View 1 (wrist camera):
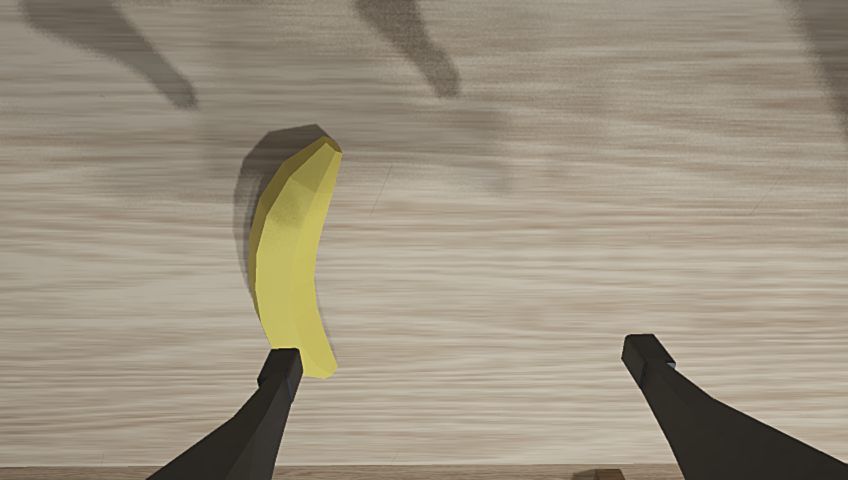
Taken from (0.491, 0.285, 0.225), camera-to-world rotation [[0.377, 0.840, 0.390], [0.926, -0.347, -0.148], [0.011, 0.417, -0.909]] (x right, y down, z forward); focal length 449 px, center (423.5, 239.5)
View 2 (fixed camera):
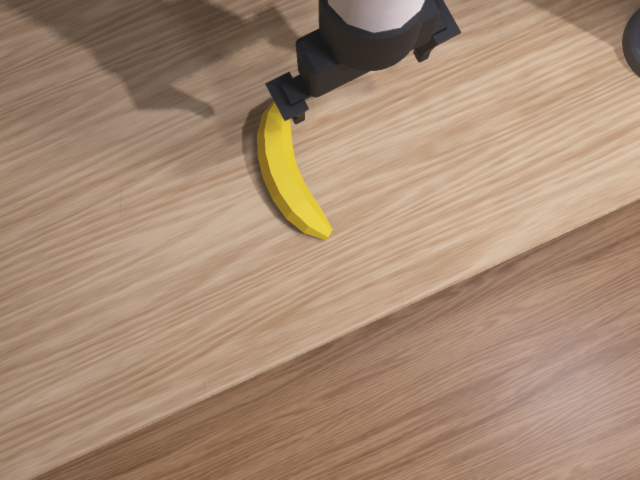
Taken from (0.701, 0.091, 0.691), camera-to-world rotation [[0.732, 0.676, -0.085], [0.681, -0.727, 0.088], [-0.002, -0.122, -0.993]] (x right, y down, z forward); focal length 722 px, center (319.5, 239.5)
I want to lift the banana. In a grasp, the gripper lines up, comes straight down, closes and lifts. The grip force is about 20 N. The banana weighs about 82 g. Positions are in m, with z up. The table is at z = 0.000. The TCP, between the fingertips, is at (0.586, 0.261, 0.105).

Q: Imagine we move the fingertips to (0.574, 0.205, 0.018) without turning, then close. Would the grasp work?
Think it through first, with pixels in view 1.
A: Open fingertips: (234, 264) and (440, 255)
Their height above the table: 0.018 m
Way in: clear.
The fingers overlap it by 0.012 m from their tips.
They meet a corner or a slope.
That's too steep for friction to hold.
Answer: No

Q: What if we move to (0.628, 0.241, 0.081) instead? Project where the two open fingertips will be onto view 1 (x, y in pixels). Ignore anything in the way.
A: (320, 410) and (572, 400)

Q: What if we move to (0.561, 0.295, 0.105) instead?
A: (360, 263) and (716, 249)

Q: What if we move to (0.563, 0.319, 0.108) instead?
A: (438, 248) and (810, 233)

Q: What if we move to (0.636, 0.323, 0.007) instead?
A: (485, 275) and (678, 268)

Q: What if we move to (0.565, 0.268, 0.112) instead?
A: (283, 315) and (641, 301)

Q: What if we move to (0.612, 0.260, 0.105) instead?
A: (336, 414) and (635, 403)

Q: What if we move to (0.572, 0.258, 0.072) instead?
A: (297, 280) and (573, 268)
